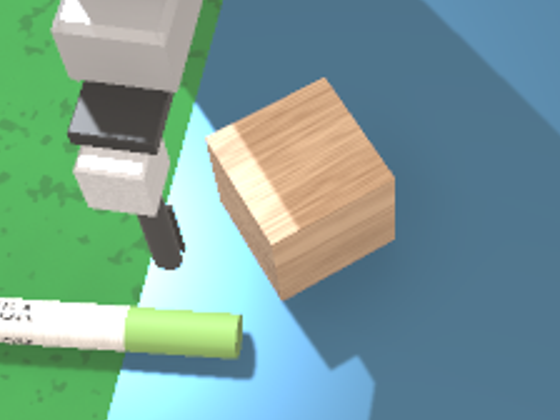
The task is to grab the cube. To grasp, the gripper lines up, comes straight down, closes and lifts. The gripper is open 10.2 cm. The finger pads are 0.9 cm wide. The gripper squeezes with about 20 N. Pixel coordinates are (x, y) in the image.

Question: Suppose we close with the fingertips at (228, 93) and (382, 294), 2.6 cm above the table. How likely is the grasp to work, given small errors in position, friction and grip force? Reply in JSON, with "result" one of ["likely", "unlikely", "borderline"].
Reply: {"result": "likely"}
